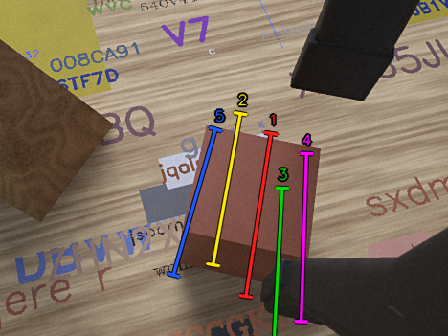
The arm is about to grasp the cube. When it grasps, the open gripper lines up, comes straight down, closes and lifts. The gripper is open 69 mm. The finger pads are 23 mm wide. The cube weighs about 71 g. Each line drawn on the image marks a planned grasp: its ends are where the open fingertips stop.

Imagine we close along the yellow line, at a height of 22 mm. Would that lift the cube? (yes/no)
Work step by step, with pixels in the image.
Open fingertips: [213, 264] and [240, 113]
Way in: clear.
The fingers overlap it by 20 mm from their tips.
Width at the pads: 42 mm
Once gripped, the pads press on it head-on.
Weight: about 71 g
Center of mass: [243, 209], 8 mm horizontally from the middle of where it's gripped
The pads can hold that.
Answer: yes
